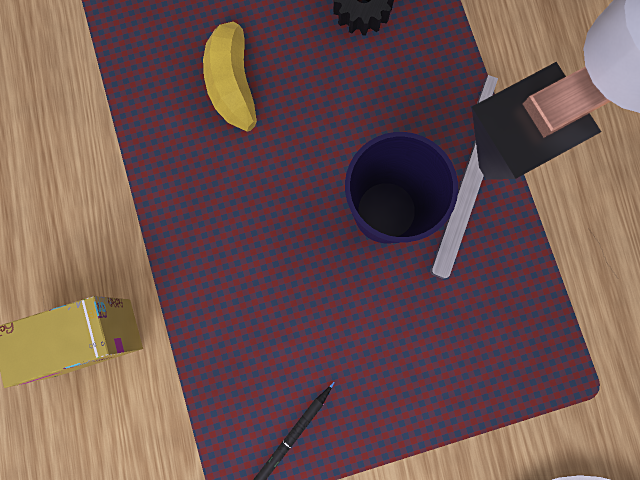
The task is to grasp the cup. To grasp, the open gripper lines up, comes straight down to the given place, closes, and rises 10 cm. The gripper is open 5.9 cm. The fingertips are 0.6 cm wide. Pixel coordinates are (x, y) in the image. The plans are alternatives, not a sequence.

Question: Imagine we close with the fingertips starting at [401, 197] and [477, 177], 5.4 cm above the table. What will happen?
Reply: It's held firmly, and lifts cleanly.

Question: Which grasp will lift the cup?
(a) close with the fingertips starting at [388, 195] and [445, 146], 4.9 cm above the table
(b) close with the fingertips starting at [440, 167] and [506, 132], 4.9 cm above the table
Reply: (a)

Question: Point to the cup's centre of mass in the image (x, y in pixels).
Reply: [392, 201]

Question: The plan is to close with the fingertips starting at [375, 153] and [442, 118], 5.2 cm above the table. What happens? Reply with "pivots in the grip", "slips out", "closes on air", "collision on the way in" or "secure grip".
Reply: collision on the way in
